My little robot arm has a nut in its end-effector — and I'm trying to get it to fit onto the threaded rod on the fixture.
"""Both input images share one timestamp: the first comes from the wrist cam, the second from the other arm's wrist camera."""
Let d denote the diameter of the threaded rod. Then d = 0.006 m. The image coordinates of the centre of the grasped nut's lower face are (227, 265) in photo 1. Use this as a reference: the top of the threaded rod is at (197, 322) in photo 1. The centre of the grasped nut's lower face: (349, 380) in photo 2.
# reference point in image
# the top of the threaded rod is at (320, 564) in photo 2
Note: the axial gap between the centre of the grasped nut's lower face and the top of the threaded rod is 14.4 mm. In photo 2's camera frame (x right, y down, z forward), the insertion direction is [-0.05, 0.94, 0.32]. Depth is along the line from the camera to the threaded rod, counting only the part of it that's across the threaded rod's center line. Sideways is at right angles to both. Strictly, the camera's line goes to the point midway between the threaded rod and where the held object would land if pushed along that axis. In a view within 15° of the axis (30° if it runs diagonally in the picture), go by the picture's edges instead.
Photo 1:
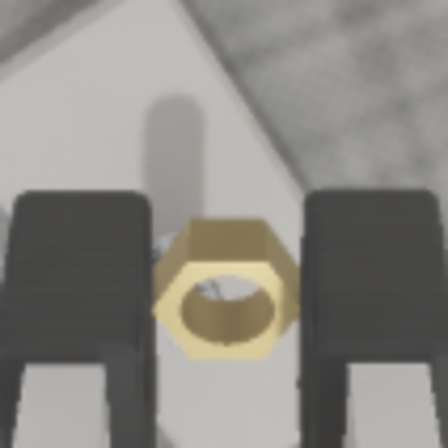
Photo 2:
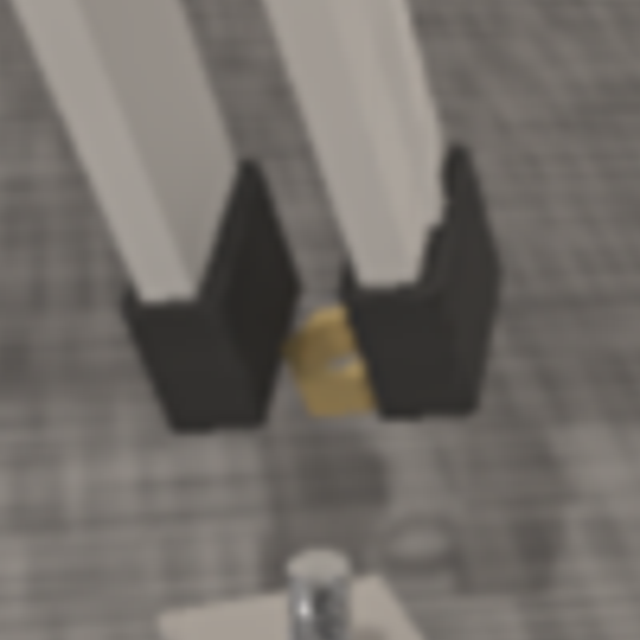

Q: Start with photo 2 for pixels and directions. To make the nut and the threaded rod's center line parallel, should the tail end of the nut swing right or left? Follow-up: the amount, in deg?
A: 14 deg right

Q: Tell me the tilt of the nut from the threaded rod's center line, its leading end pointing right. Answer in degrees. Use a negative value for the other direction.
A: 14

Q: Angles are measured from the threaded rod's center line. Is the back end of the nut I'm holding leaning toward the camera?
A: Yes.

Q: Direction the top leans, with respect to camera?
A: Toward the camera.

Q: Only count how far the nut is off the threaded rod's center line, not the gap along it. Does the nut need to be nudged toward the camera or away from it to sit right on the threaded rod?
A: Toward it

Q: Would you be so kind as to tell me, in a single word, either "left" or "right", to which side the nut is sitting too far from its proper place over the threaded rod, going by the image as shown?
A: right
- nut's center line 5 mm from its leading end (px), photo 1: (227, 310)
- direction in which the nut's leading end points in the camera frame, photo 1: [-0.02, -0.62, 0.78]
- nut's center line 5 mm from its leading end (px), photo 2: (336, 343)
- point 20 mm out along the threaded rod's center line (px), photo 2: (319, 371)
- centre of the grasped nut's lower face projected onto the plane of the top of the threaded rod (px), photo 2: (349, 514)
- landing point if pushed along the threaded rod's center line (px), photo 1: (198, 208)
